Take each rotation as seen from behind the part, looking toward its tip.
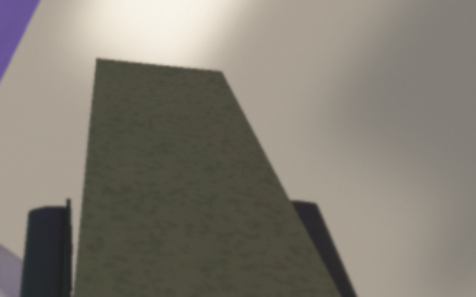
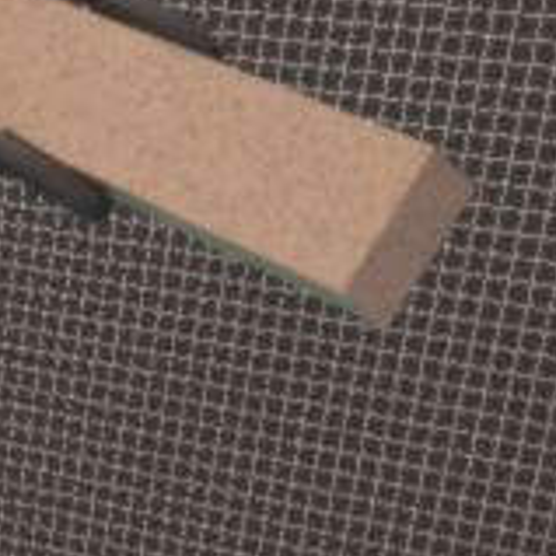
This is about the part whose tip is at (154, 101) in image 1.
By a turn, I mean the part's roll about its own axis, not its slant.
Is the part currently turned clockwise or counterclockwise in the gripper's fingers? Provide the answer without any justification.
clockwise
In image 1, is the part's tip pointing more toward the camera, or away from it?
away
